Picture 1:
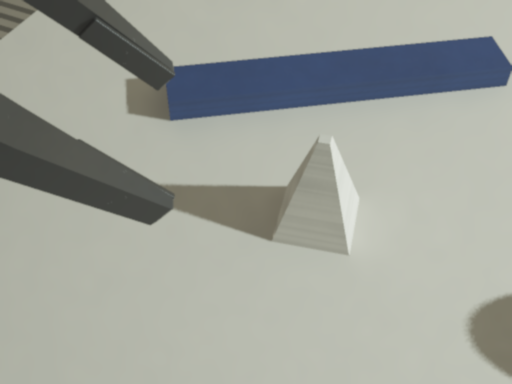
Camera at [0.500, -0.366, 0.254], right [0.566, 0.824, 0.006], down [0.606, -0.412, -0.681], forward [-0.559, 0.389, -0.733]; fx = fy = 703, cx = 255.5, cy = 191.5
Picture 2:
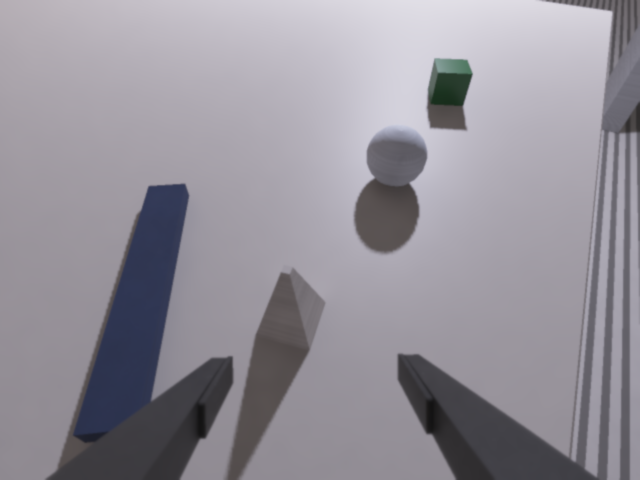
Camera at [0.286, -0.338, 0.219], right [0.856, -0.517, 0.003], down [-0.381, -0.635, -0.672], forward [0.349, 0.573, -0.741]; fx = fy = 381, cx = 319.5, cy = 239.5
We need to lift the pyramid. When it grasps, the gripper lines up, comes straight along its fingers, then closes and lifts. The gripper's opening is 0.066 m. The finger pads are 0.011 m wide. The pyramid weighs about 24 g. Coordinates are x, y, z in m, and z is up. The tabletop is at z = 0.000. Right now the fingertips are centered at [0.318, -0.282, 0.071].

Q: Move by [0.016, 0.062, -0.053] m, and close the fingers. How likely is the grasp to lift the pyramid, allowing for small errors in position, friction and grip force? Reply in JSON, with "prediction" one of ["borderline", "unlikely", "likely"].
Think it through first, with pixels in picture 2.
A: Open fingertips: [232, 308] and [340, 306]
Their height above the table: 0.018 m
Way in: clear.
The fingers overlap it by 0.016 m from their tips.
Width at the pads: 0.028 m
Once gripped, the pads press on it about 25° from head-on.
Weight: about 24 g
Center of mass: [290, 305]
The pads can hold that.
Answer: {"prediction": "likely"}

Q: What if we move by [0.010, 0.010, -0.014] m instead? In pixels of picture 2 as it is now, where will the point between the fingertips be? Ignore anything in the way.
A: [324, 351]

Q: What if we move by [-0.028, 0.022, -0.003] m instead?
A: [232, 361]

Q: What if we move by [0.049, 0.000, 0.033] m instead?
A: [425, 266]

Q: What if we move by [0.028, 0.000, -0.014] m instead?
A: [368, 350]

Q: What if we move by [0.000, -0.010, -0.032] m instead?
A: [328, 415]

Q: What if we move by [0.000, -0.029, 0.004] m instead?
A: [357, 430]
